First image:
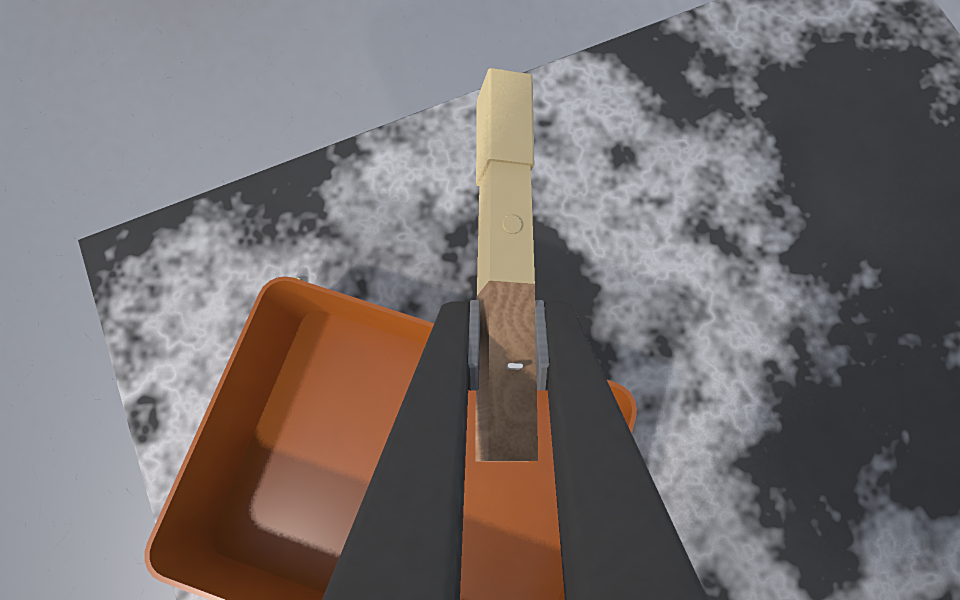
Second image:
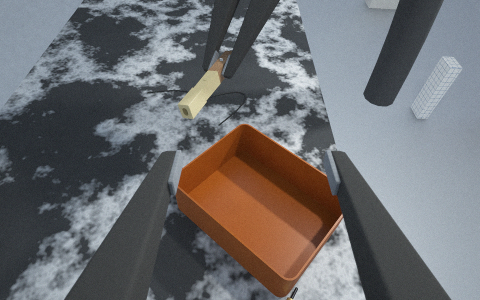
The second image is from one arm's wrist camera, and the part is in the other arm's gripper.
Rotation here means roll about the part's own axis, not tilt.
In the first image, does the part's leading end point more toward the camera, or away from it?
Away
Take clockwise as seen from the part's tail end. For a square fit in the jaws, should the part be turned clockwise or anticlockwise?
Anticlockwise
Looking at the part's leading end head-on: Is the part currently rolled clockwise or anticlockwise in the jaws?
Anticlockwise
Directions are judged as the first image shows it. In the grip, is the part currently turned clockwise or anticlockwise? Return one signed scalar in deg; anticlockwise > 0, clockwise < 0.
-13.8
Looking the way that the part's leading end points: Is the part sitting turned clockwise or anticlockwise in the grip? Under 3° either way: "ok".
Clockwise
